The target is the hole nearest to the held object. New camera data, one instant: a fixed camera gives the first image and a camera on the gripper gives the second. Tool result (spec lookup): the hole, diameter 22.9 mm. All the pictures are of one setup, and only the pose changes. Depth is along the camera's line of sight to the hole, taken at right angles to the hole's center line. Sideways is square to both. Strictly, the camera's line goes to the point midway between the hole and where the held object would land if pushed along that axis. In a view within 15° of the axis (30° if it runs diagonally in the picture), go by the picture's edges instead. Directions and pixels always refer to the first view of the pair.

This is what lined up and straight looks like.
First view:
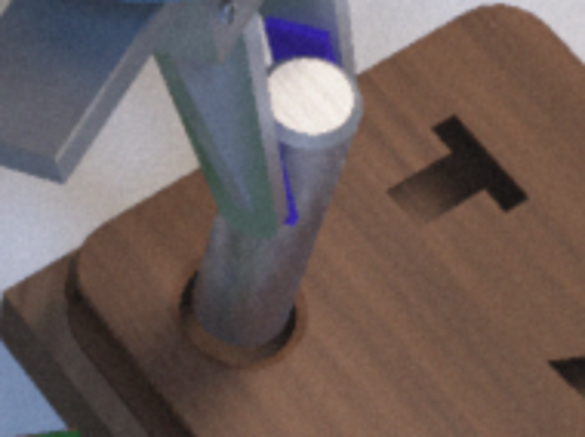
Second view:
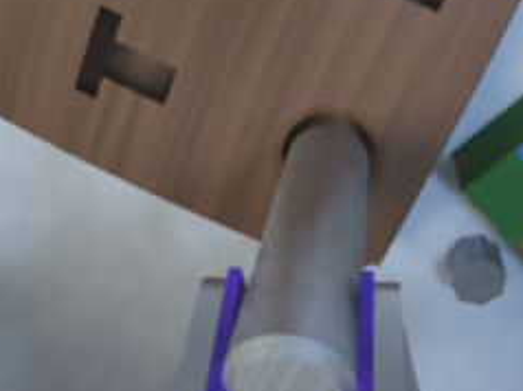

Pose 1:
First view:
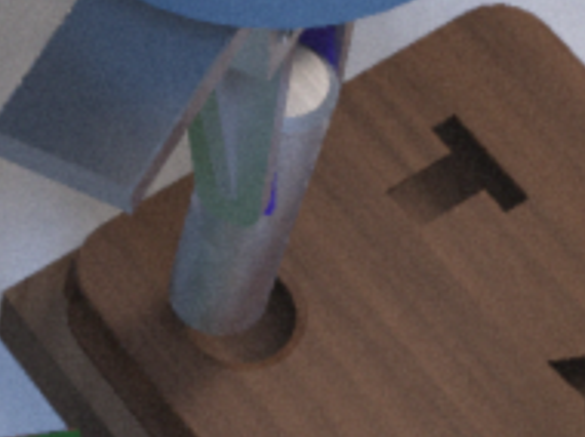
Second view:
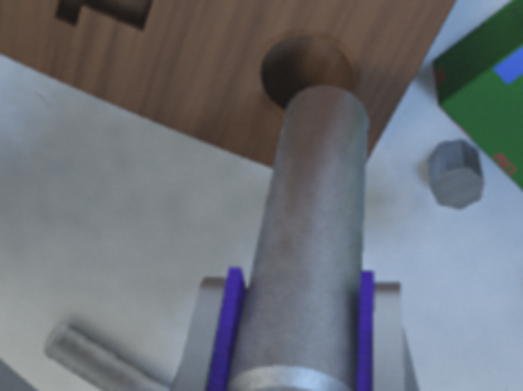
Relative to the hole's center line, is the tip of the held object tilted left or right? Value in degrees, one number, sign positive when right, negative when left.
0
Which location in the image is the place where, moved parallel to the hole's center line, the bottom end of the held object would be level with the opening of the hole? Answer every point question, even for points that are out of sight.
(208, 321)

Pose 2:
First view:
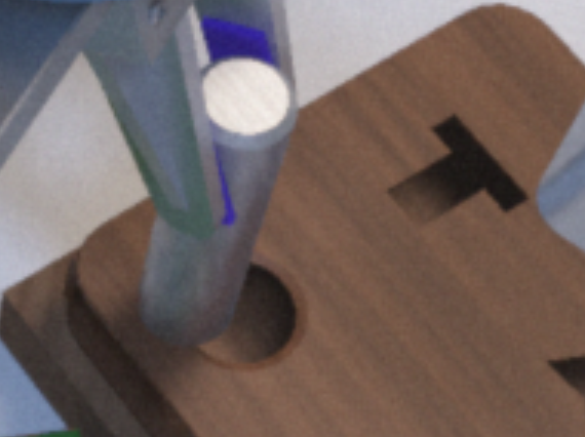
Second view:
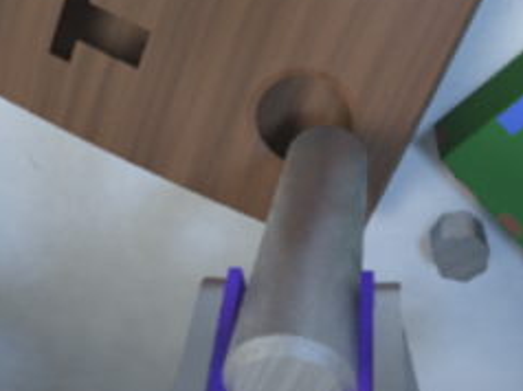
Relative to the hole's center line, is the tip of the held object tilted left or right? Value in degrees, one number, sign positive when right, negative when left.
0
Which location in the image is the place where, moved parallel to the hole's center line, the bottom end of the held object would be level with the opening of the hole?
(183, 307)

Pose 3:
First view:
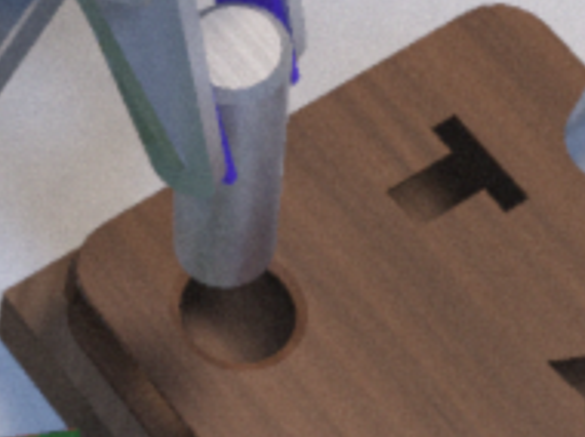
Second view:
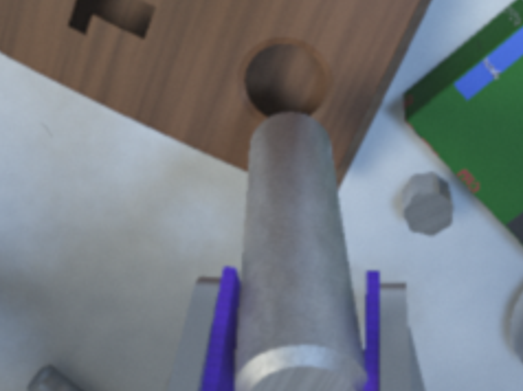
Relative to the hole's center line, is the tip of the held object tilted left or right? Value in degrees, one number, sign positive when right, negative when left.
6
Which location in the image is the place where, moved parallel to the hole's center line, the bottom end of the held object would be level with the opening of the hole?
(202, 315)
